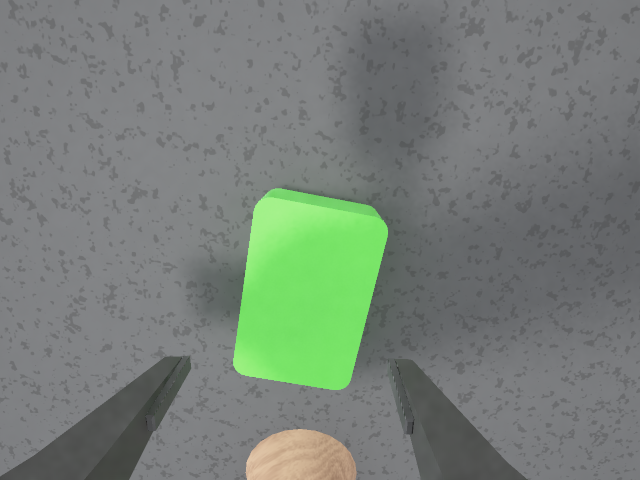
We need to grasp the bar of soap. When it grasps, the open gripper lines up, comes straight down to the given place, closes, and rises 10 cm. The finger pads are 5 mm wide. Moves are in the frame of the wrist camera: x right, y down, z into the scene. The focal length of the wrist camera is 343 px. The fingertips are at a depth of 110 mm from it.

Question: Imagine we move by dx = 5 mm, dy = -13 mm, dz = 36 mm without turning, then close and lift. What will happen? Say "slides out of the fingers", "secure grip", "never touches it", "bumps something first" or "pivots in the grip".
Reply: secure grip

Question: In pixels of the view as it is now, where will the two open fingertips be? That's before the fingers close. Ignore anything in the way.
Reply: (233, 300) and (381, 302)

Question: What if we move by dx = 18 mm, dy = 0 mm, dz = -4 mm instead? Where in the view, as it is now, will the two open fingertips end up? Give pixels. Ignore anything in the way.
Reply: (244, 366) and (447, 368)

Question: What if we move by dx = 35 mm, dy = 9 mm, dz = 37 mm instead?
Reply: (305, 352) and (452, 354)

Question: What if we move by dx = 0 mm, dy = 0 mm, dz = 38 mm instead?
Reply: (224, 330) and (369, 332)

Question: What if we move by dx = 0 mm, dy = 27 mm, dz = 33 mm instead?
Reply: (221, 397) and (371, 399)

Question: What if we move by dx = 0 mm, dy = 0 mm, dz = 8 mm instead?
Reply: (200, 353) and (382, 355)

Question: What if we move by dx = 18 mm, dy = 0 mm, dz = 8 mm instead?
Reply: (253, 353) and (436, 355)

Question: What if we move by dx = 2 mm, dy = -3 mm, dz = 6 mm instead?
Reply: (205, 345) and (390, 347)
